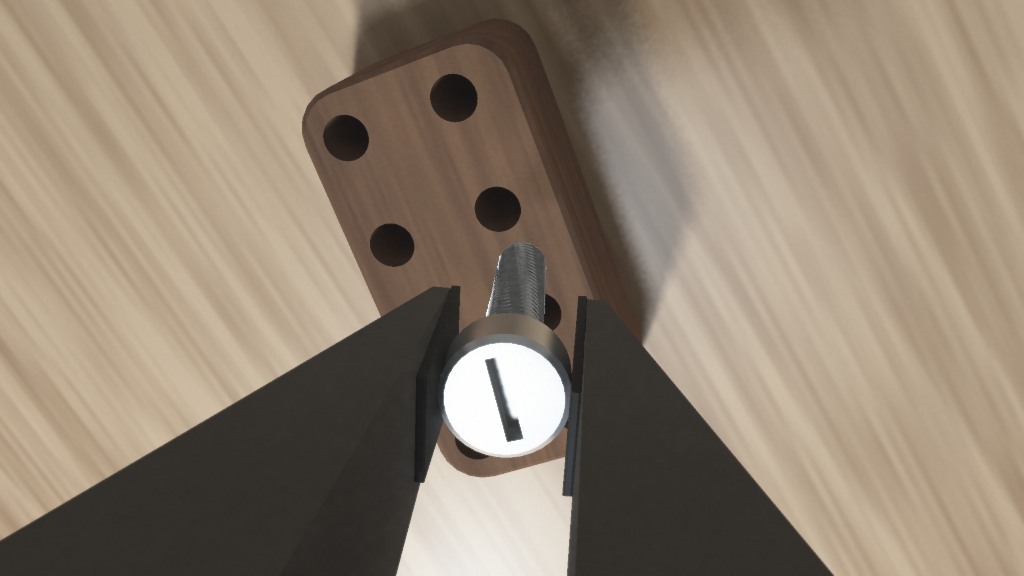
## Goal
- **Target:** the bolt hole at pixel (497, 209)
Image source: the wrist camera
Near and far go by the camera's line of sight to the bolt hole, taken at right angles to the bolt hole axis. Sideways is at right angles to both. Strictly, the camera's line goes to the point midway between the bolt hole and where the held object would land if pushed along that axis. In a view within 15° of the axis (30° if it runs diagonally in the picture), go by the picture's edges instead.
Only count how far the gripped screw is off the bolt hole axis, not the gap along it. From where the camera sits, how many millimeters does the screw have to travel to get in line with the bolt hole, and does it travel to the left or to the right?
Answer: 10 mm, to the left
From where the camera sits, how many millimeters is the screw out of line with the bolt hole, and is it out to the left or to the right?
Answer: 10 mm, to the right
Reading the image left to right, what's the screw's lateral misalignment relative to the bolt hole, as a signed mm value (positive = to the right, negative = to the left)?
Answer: +10 mm
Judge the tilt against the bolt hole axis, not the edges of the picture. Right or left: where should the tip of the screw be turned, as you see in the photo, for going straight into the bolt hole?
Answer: right
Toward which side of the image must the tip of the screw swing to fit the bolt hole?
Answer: Right
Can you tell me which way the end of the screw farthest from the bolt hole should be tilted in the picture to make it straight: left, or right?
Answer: Left
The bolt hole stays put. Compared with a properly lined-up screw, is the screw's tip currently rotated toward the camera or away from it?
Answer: The tip is rotated 4.2° away from the camera.
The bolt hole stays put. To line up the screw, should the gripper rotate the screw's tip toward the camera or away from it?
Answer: Rotate the tip 4.2° toward the camera.
